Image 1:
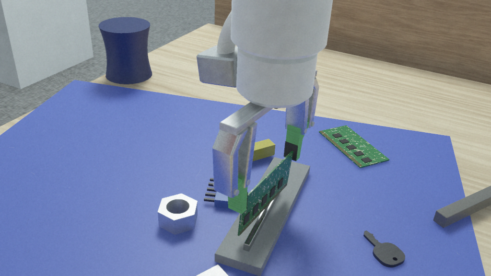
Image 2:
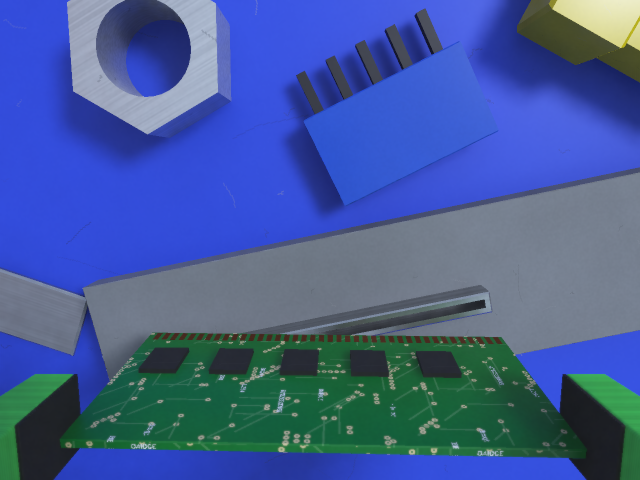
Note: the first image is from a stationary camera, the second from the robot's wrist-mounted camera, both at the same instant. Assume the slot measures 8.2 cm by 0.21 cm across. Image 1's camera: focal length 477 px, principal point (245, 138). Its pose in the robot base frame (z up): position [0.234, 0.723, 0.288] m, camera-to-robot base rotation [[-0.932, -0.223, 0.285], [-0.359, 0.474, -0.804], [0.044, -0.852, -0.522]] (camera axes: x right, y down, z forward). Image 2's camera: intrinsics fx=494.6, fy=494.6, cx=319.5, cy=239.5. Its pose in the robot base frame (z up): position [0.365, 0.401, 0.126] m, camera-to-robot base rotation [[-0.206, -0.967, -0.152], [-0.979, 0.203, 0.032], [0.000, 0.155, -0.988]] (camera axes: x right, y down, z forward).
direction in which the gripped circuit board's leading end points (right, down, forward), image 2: [0.03, -0.23, 0.97]
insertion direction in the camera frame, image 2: [0.00, -0.16, 0.99]
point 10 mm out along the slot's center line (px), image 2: (316, 353)
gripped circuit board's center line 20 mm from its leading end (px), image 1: (266, 191)
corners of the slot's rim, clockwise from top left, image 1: (276, 187), (278, 188), (248, 242), (246, 241)
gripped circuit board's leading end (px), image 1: (263, 208)
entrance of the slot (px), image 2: (316, 337)
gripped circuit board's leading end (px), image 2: (324, 337)
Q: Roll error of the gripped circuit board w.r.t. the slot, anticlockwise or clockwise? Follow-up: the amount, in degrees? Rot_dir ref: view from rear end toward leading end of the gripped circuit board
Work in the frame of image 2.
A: 12 deg clockwise
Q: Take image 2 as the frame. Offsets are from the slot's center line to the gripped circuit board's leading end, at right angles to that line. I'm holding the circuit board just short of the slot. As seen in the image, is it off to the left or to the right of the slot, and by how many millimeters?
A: To the right, 2 mm
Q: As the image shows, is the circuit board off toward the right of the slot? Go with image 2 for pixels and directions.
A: Yes
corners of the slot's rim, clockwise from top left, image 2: (156, 365), (478, 300), (480, 308), (158, 373)
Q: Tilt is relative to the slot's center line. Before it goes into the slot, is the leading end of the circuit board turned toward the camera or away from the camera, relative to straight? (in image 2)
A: toward
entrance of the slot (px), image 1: (263, 213)
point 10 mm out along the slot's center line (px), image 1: (264, 204)
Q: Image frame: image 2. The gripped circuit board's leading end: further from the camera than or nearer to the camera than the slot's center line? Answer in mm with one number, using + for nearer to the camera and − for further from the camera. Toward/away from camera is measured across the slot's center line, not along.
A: 1
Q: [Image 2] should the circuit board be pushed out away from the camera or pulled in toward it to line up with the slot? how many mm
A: pushed out away from the camera, 1 mm
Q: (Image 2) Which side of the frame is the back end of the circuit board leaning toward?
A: Left
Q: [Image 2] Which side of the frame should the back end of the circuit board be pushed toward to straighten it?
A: Right
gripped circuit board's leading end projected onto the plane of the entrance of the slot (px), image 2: (324, 333)
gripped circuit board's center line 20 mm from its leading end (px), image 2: (322, 381)
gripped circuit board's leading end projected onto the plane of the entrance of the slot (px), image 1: (263, 211)
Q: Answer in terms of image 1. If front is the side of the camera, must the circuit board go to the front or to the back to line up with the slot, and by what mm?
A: To the front, 2 mm.
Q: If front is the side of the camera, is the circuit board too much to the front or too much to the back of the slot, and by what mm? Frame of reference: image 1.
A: Too much to the back, 2 mm.
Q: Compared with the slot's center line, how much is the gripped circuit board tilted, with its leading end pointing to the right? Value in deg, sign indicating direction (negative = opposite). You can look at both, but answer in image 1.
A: -3
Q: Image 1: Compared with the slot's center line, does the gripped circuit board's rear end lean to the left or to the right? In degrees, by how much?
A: 3 deg right
